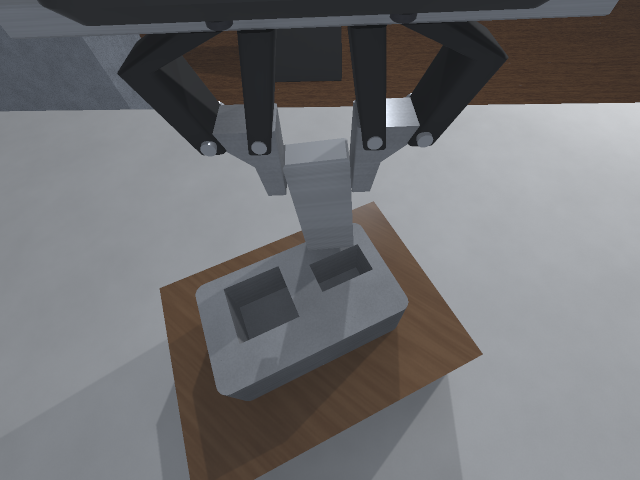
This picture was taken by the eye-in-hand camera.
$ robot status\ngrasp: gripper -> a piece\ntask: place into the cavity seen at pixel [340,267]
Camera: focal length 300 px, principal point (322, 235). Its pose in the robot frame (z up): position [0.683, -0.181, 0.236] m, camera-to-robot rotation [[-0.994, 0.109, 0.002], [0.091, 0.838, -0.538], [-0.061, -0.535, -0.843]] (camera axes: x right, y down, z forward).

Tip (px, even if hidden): (330, 239)
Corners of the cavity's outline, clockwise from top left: (309, 264), (357, 244), (373, 269), (322, 292)
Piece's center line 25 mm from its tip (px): (325, 211)
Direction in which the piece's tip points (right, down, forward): [0.11, 0.52, 0.85]
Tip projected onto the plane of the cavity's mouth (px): (330, 242)
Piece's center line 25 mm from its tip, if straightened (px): (328, 210)
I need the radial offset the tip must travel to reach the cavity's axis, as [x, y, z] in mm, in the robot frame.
[-3.6, 15.3, 0.0]
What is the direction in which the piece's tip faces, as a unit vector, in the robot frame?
[-0.05, -0.01, -1.00]
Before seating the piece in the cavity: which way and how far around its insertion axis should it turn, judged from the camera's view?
counterclockwise 22°
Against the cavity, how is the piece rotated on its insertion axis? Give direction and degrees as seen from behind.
Clockwise 22°
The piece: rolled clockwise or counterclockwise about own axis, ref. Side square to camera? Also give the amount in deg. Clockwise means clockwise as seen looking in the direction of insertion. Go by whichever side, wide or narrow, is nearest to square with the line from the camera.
5° clockwise
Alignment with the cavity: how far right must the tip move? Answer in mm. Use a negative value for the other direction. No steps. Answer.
5
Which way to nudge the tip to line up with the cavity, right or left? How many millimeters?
5 mm right
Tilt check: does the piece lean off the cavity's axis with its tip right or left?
Right
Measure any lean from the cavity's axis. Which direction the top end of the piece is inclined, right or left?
It is inclined to the left.
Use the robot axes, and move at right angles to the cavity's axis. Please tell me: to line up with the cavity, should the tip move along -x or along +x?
-x
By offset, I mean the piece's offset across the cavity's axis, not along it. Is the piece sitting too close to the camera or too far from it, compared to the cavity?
Too far
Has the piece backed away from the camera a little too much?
Yes
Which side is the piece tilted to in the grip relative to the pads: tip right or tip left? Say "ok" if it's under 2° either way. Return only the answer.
Right
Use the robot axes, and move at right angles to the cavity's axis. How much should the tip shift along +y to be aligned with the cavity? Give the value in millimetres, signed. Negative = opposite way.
15
